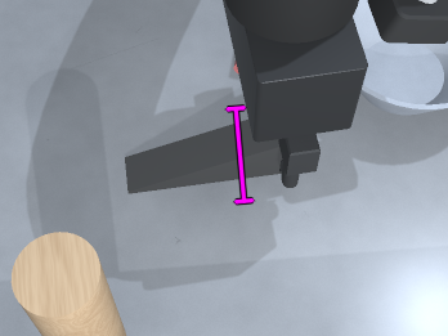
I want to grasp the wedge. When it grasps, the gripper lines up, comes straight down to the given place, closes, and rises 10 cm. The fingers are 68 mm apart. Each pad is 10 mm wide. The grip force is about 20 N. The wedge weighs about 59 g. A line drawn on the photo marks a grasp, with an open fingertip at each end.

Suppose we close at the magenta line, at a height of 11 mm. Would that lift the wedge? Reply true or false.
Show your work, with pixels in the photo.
Open fingertips: (235, 108) and (244, 201)
Way in: clear.
The fingers overlap it by 20 mm from their tips.
Width at the pads: 25 mm
Once gripped, the pads press on it about 5° from head-on.
Weight: about 59 g
Center of mass: (237, 151), 2 mm horizontally from the middle of where it's gripped
The pads can hold that.
Answer: true
